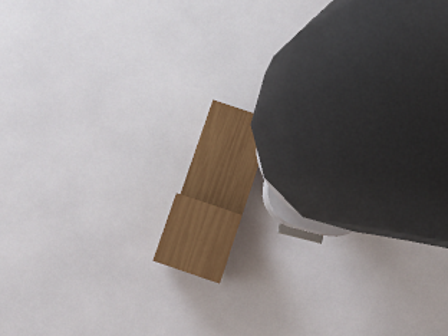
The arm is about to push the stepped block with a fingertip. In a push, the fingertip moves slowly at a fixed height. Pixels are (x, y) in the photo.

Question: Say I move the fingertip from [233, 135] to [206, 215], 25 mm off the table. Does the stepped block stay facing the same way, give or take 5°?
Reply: Yes
